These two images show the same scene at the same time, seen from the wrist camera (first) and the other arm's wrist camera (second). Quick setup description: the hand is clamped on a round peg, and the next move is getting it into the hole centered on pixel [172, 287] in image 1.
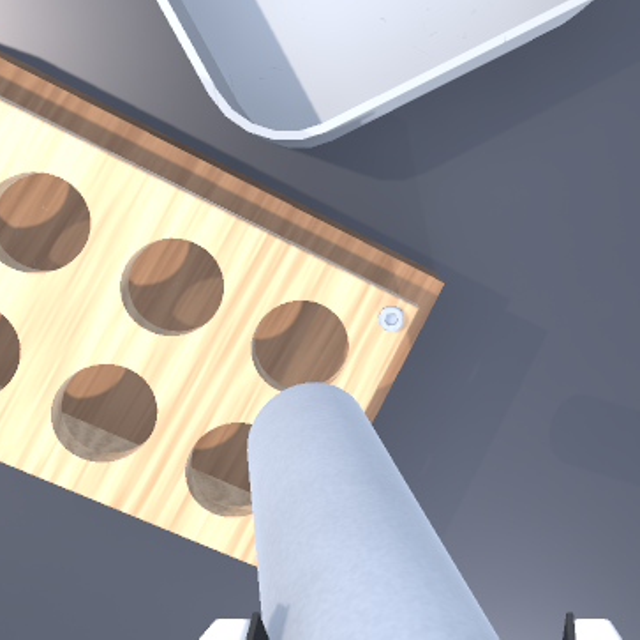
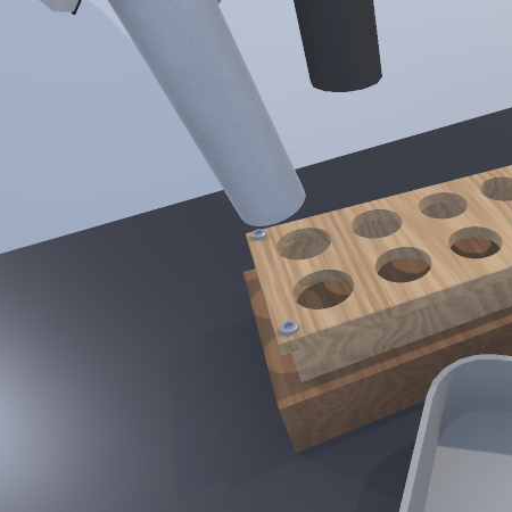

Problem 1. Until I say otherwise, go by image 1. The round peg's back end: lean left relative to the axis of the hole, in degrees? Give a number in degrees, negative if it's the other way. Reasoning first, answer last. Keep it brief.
Tip at (309, 440)
50 mm back along its center line: (352, 571)
If it were straight, that would be at (279, 575)
The difference has a component of 72.5 px right
At about 7.72 px/mm, that's 72.5 / 7.72 = 9.4 mm
Its back end leans asin(9.4 / 50) = 11° that way, so its tip points left
Final answer: -11

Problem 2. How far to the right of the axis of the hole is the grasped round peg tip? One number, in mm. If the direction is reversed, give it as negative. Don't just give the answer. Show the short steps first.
Tip at (309, 440), hole at (172, 287)
Gap along the axis ≈ 39.2 mm
Pushed straight in, it lands at (321, 386)
Its miss has a component of 147.5 px right
Scale that way ≈ 4.13 px/mm
Offset = 147.5 / 4.13 = 35.7 mm
Final answer: 35.7

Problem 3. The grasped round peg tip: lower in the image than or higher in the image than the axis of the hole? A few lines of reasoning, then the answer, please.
Tip at (309, 440), hole at (172, 287)
Gap along the axis ≈ 39.2 mm
Pushed straight in, it lands at (321, 386)
Its miss has a component of 104.7 px toward the bottom of the picture
Scale that way ≈ 3.95 px/mm
Offset = 104.7 / 3.95 = 26.5 mm
Final answer: lower
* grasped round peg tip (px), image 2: (272, 203)
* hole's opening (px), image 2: (403, 264)
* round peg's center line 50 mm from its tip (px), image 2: (201, 69)
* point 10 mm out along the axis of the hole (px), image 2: (401, 245)
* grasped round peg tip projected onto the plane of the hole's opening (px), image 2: (296, 285)

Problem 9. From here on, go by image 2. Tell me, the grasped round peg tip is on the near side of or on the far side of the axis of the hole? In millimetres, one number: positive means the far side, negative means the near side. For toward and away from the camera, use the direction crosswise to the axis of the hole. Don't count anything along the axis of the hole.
-1.1

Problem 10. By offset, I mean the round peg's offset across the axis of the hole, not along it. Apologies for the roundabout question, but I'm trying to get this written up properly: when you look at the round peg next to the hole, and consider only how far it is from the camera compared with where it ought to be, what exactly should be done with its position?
Move it farther from the camera
